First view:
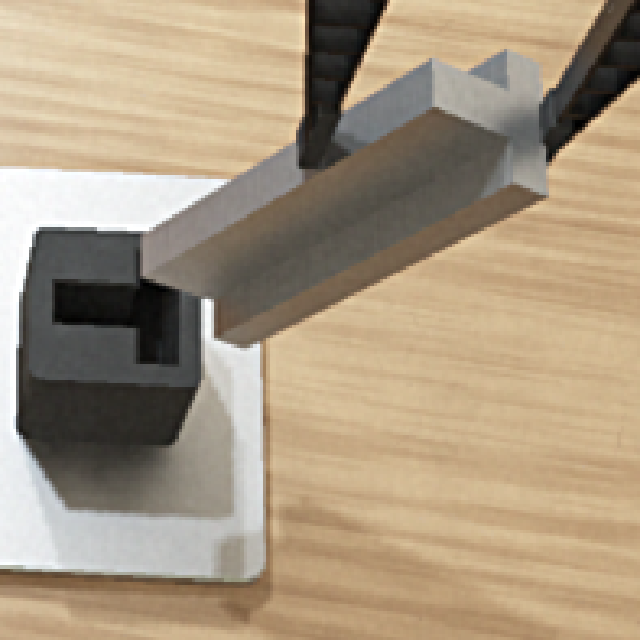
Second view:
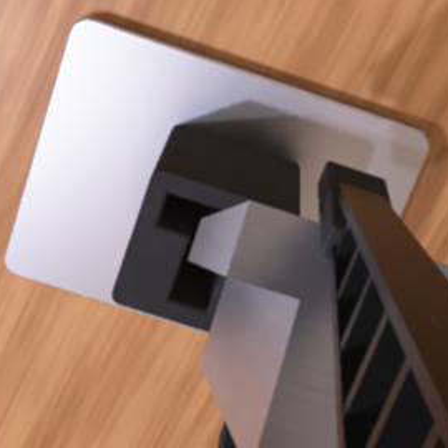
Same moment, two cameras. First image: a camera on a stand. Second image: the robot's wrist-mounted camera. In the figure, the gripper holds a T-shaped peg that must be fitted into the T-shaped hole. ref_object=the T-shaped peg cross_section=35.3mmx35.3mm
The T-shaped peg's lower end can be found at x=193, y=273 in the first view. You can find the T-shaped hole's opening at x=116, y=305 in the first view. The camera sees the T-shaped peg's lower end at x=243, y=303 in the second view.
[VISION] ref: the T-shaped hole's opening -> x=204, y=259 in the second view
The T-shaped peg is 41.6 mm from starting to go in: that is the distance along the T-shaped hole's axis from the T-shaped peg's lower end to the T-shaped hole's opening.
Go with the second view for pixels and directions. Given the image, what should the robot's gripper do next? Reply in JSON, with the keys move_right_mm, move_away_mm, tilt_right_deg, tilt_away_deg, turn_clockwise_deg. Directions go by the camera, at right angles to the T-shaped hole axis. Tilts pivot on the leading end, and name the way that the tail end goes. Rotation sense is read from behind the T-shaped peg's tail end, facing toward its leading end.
{"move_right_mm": -13.1, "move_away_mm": 12.9, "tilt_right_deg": -6, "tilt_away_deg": 29, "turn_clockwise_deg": 0}

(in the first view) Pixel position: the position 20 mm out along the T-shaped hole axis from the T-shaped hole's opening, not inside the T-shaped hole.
x=126, y=272

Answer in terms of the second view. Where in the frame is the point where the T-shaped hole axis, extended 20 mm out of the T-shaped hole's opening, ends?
x=197, y=293

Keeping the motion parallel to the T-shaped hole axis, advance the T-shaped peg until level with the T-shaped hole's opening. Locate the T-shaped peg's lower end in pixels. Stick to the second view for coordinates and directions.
x=251, y=230

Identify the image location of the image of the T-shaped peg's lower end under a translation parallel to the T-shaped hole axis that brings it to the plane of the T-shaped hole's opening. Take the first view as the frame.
x=168, y=341
